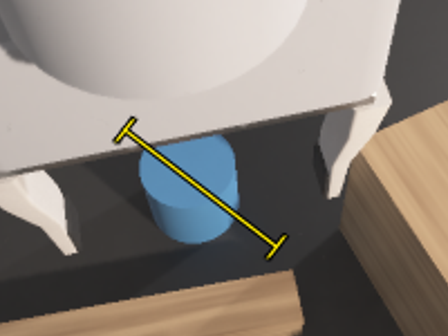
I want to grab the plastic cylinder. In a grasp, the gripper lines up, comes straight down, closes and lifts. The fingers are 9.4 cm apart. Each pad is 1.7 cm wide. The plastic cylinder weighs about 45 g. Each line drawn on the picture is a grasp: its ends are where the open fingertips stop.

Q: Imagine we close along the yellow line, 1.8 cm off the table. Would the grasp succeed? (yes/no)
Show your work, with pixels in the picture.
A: Open fingertips: (125, 130) and (276, 246)
Way in: clear.
The fingers overlap it by 1.9 cm from their tips.
Width at the pads: 4.0 cm
Once gripped, the pads press on it head-on.
Weight: about 45 g
Center of mass: (191, 185), 0.2 cm horizontally from the middle of where it's gripped
The pads can hold that.
Answer: yes
